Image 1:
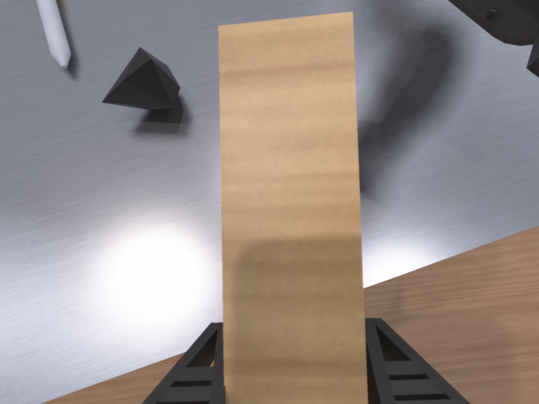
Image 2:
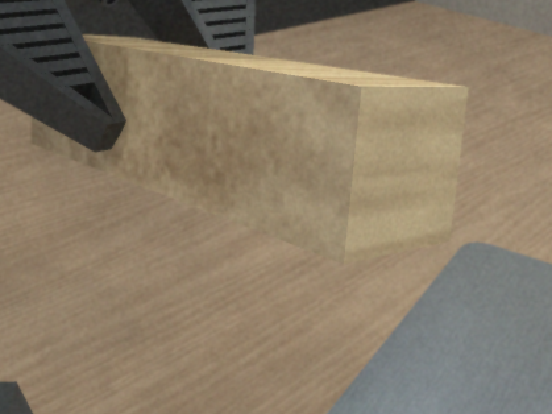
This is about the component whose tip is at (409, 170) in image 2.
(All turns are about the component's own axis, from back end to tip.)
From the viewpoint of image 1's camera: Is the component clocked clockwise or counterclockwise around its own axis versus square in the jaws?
counterclockwise
